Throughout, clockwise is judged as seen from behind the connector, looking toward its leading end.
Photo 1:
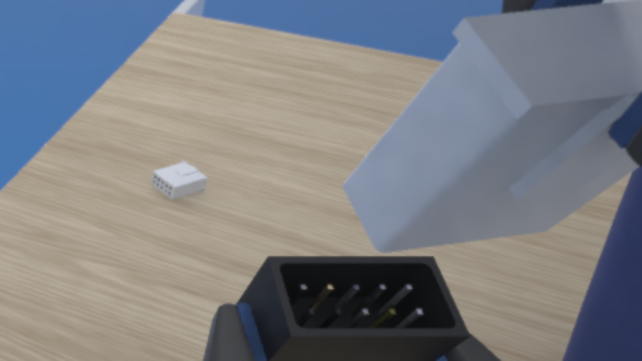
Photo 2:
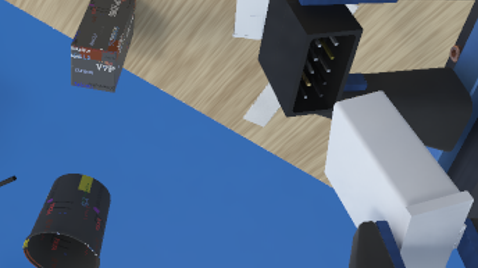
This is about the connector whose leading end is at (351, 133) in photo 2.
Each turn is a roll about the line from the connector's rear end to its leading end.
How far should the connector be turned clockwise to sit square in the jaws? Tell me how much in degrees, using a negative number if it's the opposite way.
8
